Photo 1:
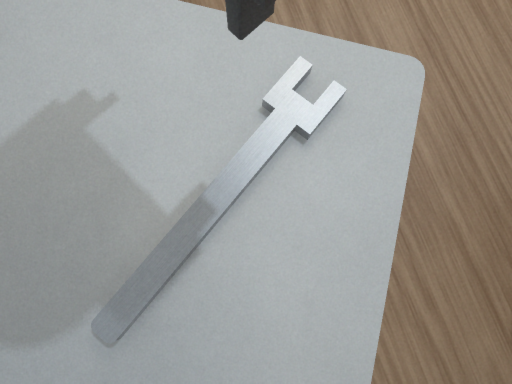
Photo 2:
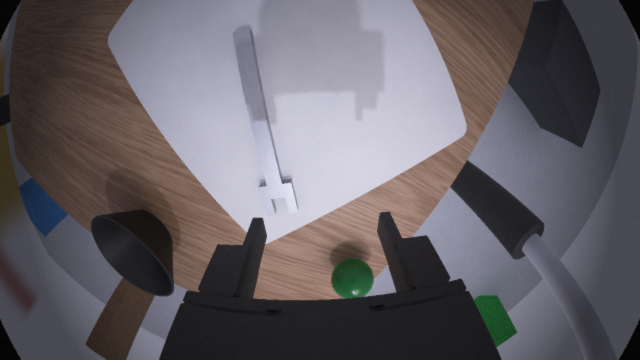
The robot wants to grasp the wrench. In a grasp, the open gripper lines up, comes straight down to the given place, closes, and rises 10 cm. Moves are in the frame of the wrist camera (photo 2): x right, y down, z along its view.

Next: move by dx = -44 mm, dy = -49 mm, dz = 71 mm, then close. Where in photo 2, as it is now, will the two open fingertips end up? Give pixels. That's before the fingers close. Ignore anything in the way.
(238, 154) and (306, 150)

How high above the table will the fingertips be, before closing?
5 mm

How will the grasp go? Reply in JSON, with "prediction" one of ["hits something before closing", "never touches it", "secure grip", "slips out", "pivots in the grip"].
{"prediction": "secure grip"}

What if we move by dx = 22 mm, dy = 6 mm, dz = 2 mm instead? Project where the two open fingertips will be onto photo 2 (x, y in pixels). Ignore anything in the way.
(305, 236) and (411, 228)

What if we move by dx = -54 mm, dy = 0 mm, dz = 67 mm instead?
(227, 208) and (295, 207)

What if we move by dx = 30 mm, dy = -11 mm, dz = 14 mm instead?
(318, 205) and (415, 199)

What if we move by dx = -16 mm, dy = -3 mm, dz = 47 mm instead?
(260, 209) and (341, 206)

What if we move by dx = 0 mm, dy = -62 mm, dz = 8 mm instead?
(269, 119) and (373, 115)

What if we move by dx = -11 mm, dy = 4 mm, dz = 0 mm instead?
(247, 231) and (358, 228)

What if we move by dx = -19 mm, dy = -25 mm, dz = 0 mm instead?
(233, 182) and (344, 177)
